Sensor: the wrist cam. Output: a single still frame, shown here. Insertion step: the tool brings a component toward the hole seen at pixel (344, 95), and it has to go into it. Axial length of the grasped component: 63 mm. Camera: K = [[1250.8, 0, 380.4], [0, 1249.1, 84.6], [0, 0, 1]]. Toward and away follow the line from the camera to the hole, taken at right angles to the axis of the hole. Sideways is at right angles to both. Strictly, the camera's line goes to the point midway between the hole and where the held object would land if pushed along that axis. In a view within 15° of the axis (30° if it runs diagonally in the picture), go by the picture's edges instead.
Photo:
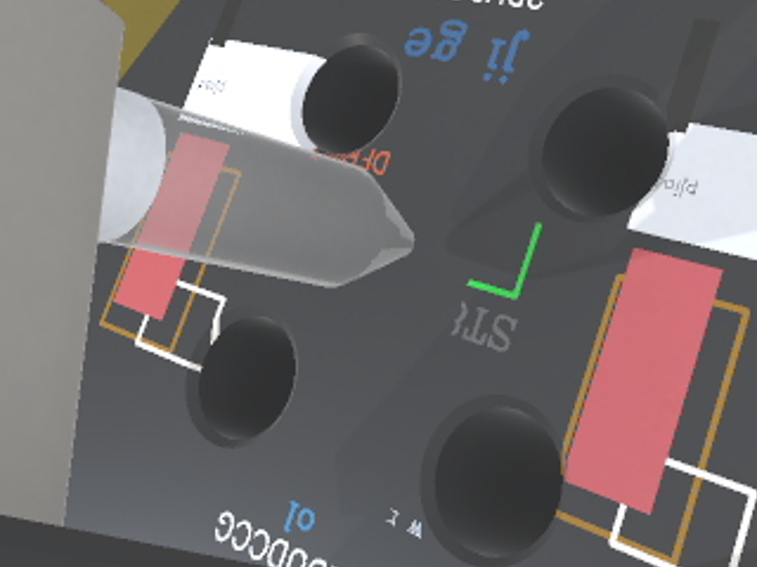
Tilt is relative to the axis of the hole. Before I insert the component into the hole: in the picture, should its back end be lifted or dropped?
Lifted

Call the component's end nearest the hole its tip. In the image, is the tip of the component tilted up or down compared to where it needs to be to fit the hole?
up
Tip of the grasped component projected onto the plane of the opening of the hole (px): [423, 252]

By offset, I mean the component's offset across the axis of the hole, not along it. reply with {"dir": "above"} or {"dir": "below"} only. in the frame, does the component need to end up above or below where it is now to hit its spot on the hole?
{"dir": "above"}
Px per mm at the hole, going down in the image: 10.8
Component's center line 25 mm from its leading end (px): [180, 183]
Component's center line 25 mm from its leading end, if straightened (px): [205, 141]
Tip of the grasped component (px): [402, 241]
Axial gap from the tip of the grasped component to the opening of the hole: 3.4 mm

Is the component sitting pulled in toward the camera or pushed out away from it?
Pulled in toward the camera, 16.5 mm.
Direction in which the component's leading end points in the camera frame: [0.61, 0.25, 0.75]
